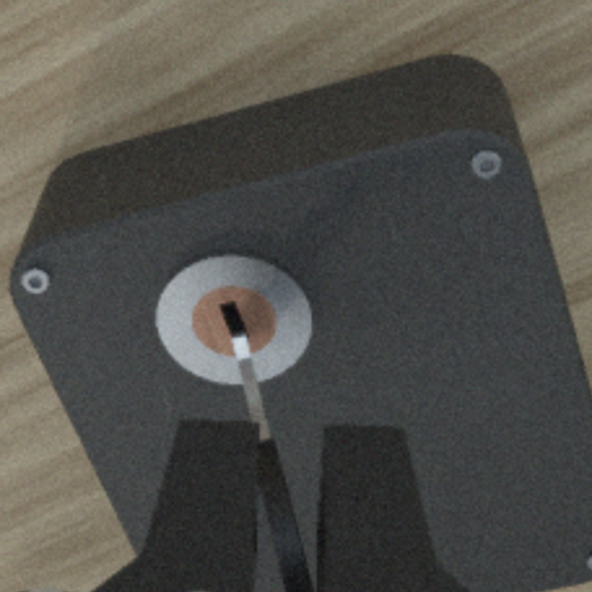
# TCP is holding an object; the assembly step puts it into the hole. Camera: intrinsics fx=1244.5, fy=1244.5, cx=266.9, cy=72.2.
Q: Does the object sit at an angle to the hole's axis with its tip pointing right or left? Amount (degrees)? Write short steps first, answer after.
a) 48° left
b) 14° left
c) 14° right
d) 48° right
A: Tip at (239, 336)
30 mm back along its center line: (281, 514)
If it were straight, that would be at (223, 490)
The difference has a component of 60.7 px right
At about 8.28 px/mm, that's 60.7 / 8.28 = 7.3 mm
Its rear end leans asin(7.3 / 30) = 14° that way, so its tip points left
Answer: b
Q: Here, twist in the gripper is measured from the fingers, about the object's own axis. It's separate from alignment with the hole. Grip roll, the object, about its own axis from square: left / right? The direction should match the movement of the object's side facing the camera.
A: left
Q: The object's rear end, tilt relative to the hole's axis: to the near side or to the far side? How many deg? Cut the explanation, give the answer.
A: far side, 8°
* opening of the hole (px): (234, 321)
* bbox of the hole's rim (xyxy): [218, 300, 249, 342]
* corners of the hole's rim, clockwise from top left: (218, 304), (234, 300), (249, 338), (233, 342)
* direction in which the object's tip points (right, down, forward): [-0.19, -0.55, 0.81]
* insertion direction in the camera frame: [0.04, -0.42, 0.91]
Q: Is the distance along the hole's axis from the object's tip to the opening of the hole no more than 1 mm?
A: yes
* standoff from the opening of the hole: 0.5 mm
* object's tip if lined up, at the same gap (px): (234, 323)
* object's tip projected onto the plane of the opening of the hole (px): (239, 334)
